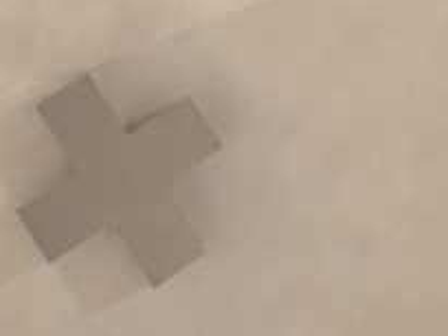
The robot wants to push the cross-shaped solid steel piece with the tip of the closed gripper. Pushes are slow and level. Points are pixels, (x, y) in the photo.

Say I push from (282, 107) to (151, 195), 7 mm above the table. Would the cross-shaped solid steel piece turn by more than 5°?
Yes
